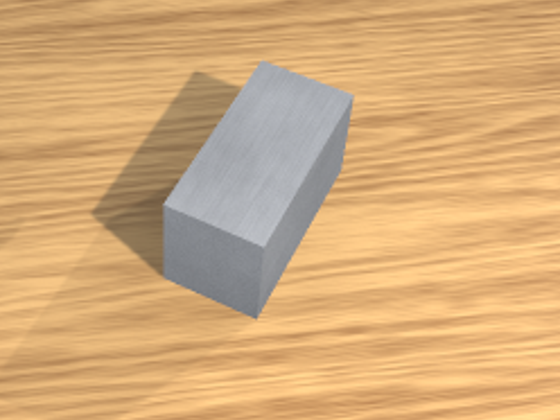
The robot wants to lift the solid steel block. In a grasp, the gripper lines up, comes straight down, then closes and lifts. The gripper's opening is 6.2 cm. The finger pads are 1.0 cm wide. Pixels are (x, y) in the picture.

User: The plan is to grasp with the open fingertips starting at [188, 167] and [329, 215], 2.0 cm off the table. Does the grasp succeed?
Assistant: Yes.
